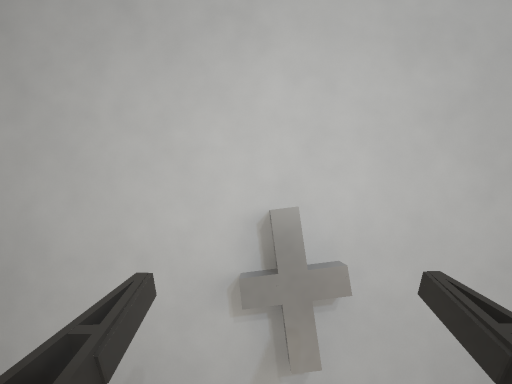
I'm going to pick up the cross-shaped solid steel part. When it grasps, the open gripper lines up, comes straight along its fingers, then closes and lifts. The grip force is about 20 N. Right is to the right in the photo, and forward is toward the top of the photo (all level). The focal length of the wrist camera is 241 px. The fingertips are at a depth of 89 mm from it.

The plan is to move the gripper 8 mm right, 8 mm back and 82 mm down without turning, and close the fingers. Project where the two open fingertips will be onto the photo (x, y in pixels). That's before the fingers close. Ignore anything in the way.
(215, 264) and (354, 263)

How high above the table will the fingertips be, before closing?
8 mm

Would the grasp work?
Yes

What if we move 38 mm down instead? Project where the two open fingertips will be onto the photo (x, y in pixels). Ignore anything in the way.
(185, 264) and (371, 263)

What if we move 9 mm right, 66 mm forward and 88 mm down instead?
(219, 164) and (348, 162)

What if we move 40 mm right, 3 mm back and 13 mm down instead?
(262, 284) and (496, 283)
